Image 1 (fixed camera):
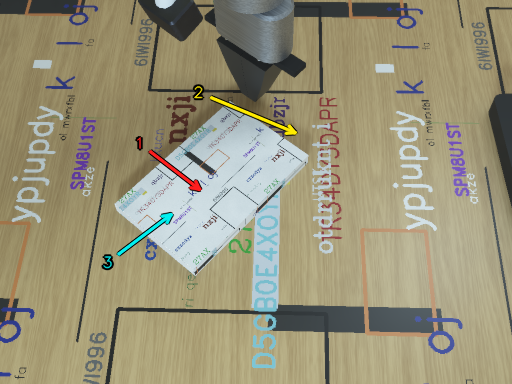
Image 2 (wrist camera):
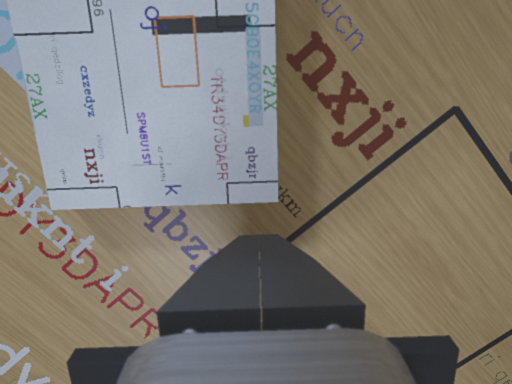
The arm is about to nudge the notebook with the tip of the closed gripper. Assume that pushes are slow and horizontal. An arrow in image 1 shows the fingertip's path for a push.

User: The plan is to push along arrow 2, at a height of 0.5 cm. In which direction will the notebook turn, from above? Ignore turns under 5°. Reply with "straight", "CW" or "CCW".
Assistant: CW
